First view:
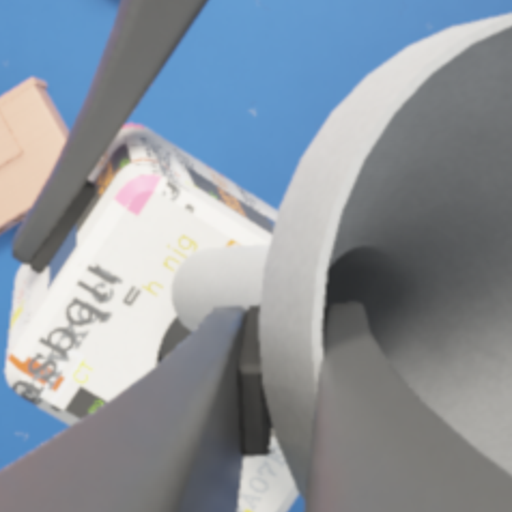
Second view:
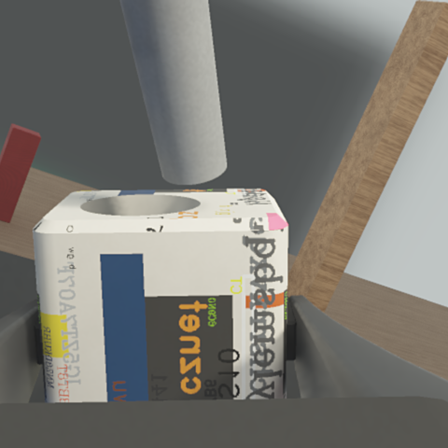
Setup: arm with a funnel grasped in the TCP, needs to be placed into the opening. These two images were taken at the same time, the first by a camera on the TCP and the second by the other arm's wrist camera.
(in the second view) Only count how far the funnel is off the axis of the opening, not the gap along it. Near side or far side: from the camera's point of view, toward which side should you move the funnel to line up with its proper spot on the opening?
Far side
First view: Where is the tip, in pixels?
(212, 291)
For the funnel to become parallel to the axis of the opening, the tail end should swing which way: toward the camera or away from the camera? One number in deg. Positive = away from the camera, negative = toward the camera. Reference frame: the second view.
+18
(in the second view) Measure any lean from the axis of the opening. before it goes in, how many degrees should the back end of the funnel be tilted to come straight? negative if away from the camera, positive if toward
-18°
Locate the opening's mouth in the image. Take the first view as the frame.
(239, 366)
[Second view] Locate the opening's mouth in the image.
(140, 204)
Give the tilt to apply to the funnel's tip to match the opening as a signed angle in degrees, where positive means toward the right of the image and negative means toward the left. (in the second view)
-9°
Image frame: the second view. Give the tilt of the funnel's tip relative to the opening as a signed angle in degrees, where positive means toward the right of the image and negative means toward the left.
+9°
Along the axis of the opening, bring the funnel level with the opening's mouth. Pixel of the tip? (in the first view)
(207, 278)
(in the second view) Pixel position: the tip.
(194, 169)
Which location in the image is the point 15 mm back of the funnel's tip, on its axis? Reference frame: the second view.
(180, 88)
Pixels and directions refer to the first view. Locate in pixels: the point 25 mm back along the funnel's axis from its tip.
(292, 298)
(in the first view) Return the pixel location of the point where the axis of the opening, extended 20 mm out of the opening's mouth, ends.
(256, 411)
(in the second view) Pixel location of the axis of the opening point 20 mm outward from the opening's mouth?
(136, 97)
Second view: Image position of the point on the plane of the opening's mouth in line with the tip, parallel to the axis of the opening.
(195, 211)
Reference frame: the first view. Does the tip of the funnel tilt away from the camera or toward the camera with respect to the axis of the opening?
away
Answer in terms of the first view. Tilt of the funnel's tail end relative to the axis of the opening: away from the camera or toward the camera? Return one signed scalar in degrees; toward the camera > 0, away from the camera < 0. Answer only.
+4
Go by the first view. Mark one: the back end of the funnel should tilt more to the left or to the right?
left
